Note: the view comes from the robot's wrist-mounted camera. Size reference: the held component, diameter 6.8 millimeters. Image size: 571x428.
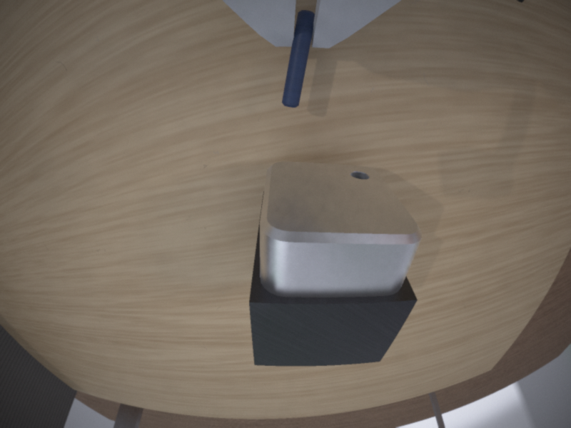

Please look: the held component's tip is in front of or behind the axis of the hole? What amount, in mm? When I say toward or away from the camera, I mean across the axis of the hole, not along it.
7 mm behind
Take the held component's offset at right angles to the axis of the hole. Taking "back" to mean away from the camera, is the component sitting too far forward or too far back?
too far back
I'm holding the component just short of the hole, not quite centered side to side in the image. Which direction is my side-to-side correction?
Rightward.
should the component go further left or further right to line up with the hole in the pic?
further right
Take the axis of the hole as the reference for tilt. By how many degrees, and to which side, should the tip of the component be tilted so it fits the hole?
7° to the right
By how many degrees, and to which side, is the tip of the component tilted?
7° to the left
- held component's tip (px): [289, 106]
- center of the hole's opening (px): [359, 175]
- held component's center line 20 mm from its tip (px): [298, 57]
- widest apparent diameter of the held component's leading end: 12 px
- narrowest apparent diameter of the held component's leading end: 2 px
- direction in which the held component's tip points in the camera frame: [-0.16, 0.83, 0.53]
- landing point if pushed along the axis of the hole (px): [287, 160]
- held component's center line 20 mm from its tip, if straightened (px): [292, 56]
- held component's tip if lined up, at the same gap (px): [369, 117]
